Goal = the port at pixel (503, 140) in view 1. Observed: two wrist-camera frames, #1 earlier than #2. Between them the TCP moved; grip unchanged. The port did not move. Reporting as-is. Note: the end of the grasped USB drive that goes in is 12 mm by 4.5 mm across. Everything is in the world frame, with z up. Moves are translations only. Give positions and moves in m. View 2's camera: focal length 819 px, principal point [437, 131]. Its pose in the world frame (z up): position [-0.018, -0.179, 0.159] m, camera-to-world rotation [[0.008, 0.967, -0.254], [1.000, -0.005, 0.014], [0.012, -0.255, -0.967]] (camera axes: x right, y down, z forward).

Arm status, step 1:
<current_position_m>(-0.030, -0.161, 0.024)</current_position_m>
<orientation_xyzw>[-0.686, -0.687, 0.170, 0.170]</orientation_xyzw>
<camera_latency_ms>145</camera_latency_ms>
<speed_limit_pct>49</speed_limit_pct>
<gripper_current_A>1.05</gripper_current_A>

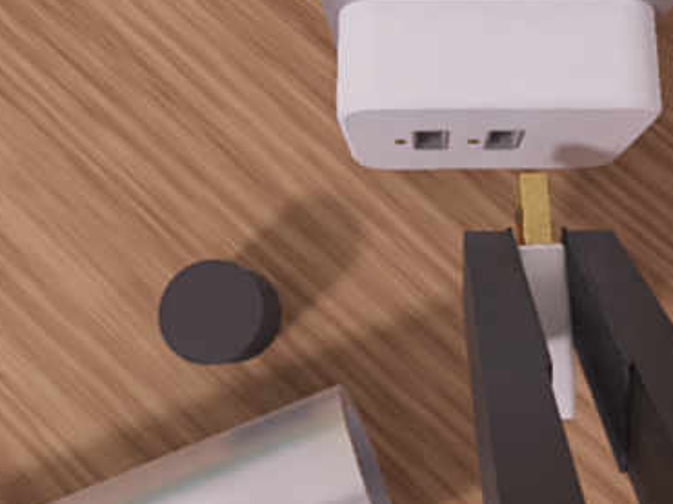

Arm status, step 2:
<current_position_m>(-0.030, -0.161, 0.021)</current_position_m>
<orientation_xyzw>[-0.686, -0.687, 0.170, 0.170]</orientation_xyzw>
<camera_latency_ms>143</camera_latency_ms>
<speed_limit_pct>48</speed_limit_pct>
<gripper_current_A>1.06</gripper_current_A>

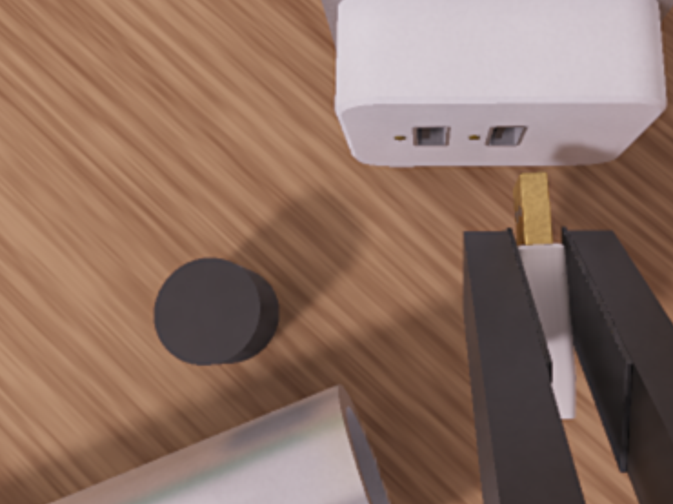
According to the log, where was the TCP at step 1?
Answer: (-0.030, -0.161, 0.024)
